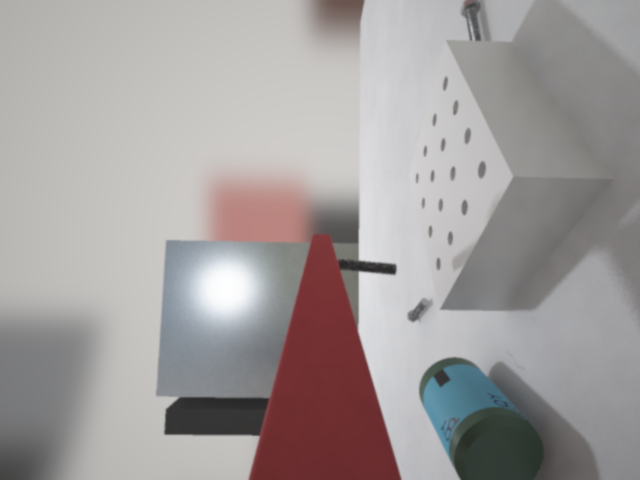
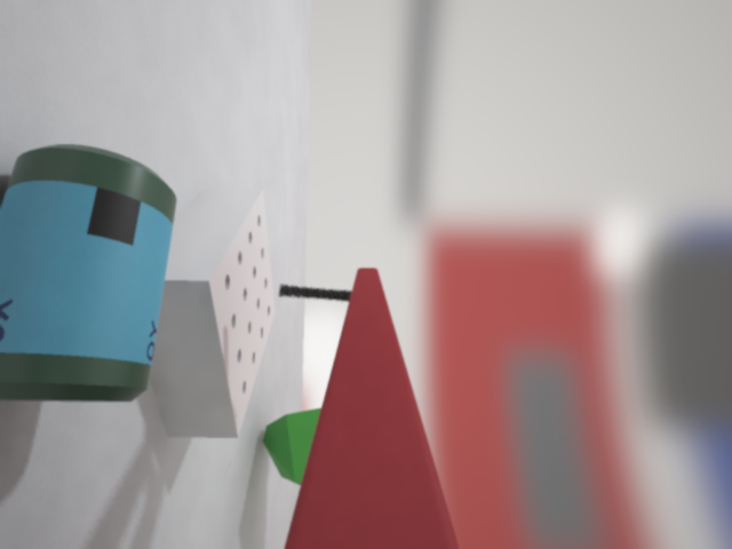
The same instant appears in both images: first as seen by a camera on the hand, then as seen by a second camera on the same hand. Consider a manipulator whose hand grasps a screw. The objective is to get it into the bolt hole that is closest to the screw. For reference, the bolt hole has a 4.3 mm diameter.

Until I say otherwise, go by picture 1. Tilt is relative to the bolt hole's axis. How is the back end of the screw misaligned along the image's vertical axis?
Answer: Tilted up

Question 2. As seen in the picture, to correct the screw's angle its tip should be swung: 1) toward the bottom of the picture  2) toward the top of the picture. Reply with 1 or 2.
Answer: 2

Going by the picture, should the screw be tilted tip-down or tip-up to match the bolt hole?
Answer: tip-up

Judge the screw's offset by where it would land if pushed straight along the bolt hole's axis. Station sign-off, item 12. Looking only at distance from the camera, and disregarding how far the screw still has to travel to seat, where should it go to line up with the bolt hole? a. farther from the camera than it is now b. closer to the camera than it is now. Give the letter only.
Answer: a

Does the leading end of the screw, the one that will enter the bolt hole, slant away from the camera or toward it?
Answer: away

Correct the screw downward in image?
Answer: No
